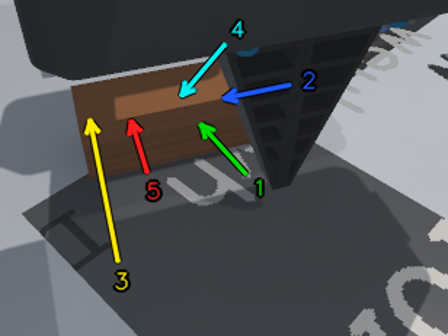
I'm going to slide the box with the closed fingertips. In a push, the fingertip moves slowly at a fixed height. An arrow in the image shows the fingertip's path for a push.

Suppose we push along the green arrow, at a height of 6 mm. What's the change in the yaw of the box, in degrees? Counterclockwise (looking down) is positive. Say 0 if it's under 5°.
18
